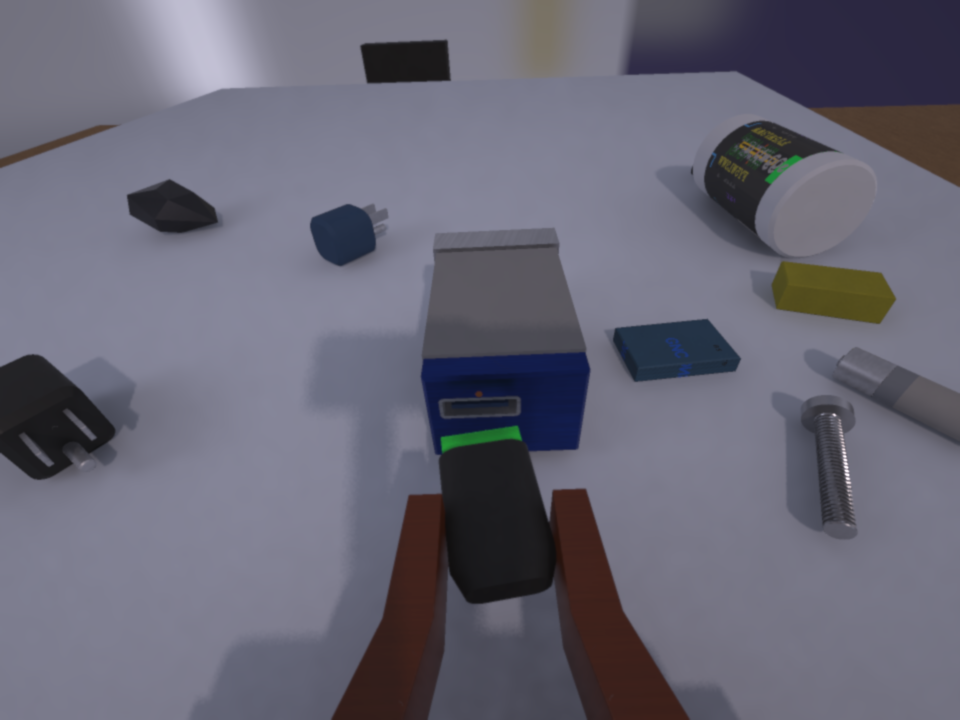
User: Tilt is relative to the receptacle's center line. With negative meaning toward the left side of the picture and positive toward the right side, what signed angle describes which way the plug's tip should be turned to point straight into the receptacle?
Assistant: +8°
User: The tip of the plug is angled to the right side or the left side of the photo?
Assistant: It is angled to the left side.
